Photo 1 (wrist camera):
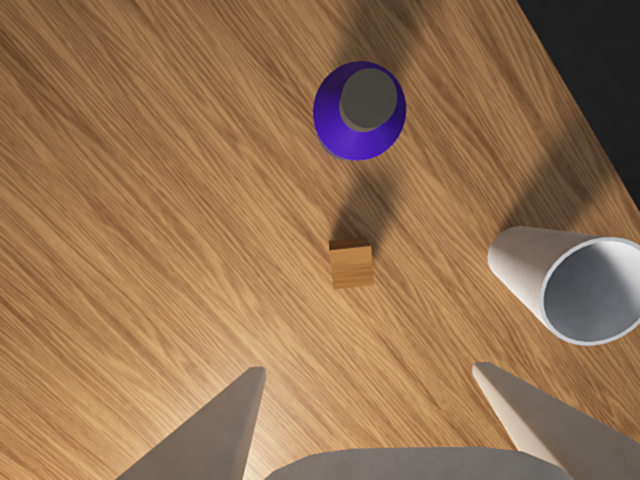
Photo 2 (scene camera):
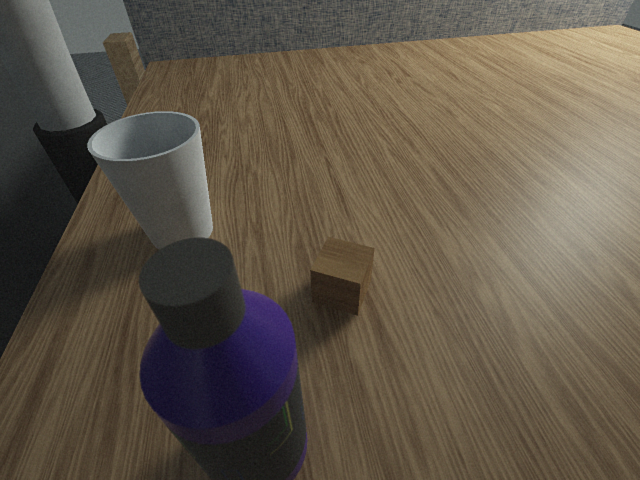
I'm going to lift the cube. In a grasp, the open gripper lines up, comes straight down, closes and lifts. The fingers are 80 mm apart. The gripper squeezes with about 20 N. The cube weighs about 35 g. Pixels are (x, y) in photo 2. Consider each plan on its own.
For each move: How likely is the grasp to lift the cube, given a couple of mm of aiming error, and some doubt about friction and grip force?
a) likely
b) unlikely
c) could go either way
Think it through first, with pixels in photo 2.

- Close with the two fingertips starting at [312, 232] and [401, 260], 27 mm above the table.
Way in: clear.
Between the pads: nothing. They close 4 mm to the side of it.
Answer: b

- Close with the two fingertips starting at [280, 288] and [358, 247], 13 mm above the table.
Way in: clear.
The fingers overlap it by 26 mm from their tips.
They meet a corner or a slope.
That's too steep for friction to hold.
Answer: b

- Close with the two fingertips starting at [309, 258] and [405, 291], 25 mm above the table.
Way in: clear.
The fingers overlap it by 14 mm from their tips.
Width at the pads: 38 mm
Once gripped, the pads press on it head-on.
Weight: about 35 g
Center of mass: [342, 275], 1 mm horizontally from the middle of where it's gripped
The pads can hold that.
Answer: a

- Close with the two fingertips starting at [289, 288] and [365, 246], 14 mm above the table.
Way in: clear.
The fingers overlap it by 25 mm from their tips.
They meet a corner or a slope.
That's too steep for friction to hold.
Answer: b

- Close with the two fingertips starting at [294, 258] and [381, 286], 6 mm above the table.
Way in: clear.
The fingers overlap it by 33 mm from their tips.
Width at the pads: 39 mm
Once gripped, the pads press on it head-on.
Weight: about 35 g
Center of mass: [342, 275], 13 mm horizontally from the middle of where it's gripped
The pads can hold that.
Answer: a

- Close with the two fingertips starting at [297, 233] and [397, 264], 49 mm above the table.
Way in: clear.
Between the pads: nothing. They close 11 mm short of it.
Answer: b

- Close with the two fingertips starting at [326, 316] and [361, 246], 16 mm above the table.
Way in: clear.
The fingers overlap it by 23 mm from their tips.
Width at the pads: 38 mm
Once gripped, the pads press on it head-on.
Weight: about 35 g
Center of mass: [342, 275], 2 mm horizontally from the middle of where it's gripped
The pads can hold that.
Answer: a

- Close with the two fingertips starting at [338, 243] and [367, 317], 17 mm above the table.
Way in: clear.
The fingers overlap it by 21 mm from their tips.
Width at the pads: 48 mm
Once gripped, the pads press on it about 15° from head-on.
Weight: about 35 g
Center of mass: [342, 275], 9 mm horizontally from the middle of where it's gripped
The pads can hold that.
Answer: a
